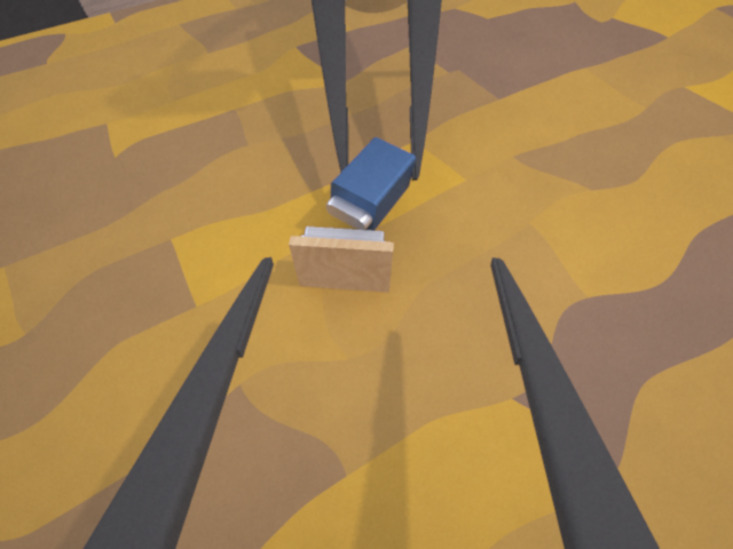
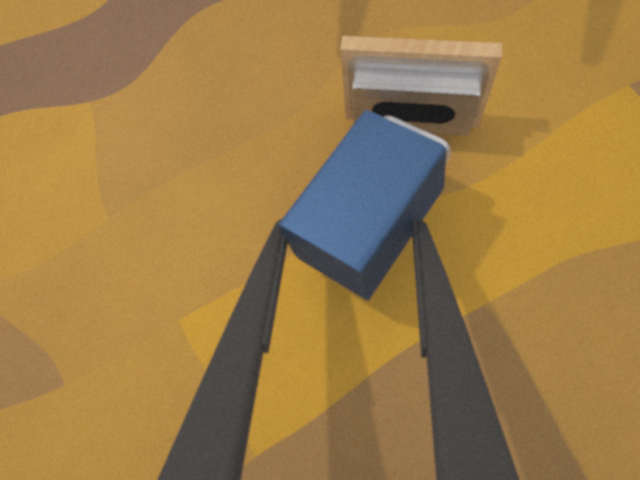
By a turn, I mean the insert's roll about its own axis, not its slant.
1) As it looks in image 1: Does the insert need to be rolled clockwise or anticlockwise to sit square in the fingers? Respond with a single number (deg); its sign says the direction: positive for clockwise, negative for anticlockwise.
-6
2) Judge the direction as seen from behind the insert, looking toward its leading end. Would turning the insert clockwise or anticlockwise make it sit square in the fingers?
clockwise
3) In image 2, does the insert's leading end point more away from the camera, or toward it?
away
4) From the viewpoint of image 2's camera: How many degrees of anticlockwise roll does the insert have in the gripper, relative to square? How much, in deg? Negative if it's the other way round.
6
